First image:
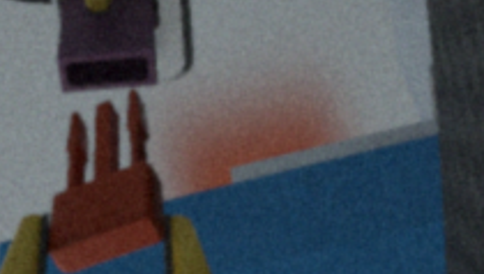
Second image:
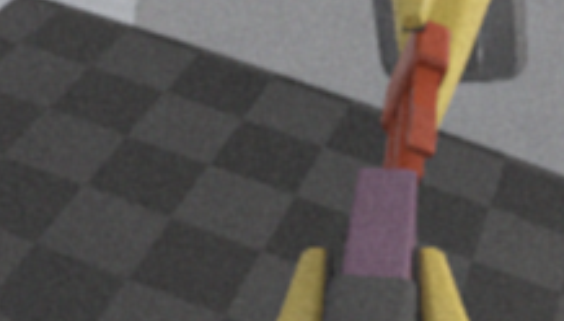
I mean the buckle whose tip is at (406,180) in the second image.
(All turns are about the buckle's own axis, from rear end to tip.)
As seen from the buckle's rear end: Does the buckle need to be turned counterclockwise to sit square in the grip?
No

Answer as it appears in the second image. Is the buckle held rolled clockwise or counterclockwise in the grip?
Clockwise

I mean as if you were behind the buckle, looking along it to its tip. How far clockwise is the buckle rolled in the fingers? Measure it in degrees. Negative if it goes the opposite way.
-26.6

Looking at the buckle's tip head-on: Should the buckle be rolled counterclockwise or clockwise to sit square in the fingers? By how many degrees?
Counterclockwise, 26.6°
